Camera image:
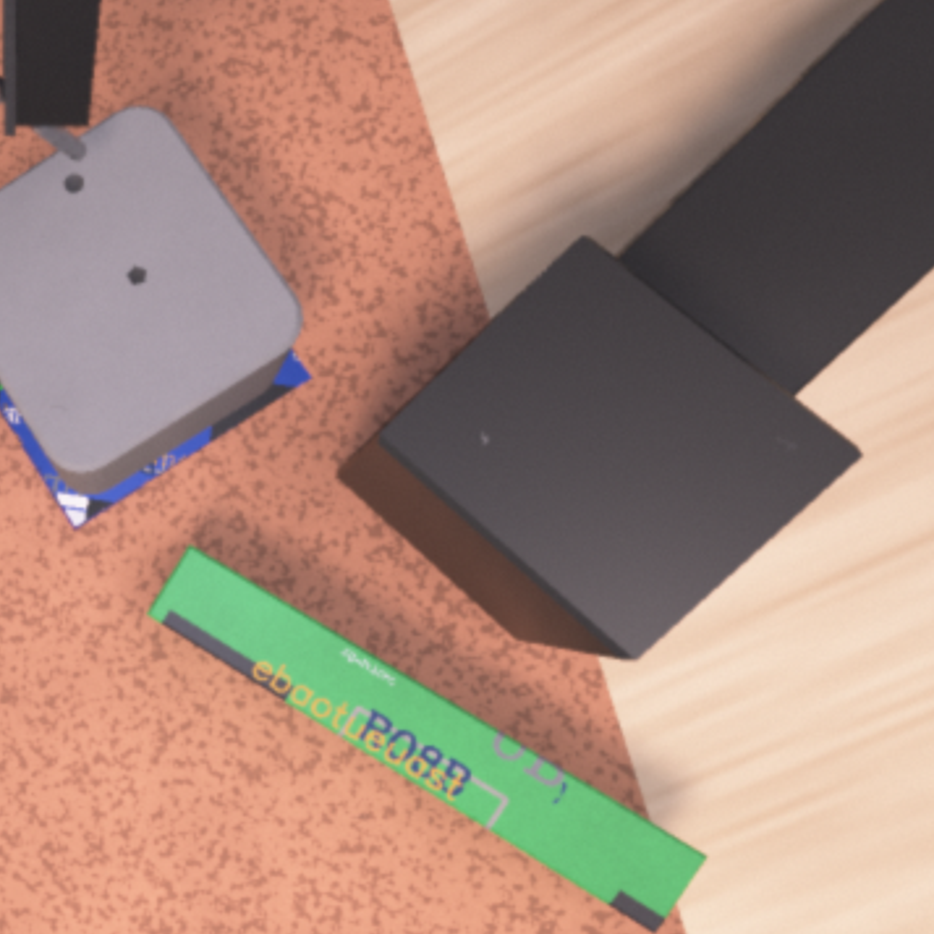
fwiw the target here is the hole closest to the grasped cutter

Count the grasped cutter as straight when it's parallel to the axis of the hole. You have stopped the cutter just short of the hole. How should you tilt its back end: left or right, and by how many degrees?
Right, 12°

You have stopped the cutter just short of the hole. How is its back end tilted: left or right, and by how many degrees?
Left, 12°

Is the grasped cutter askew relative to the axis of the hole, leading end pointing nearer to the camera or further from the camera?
further

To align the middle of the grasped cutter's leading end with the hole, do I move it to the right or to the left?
left

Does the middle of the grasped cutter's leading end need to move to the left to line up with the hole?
yes
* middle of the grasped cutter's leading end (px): (78, 151)
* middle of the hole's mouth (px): (74, 183)
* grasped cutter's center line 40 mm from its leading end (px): (4, 94)
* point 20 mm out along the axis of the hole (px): (64, 120)
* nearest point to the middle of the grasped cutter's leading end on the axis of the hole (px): (70, 160)
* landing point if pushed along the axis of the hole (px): (81, 174)
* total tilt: 21°
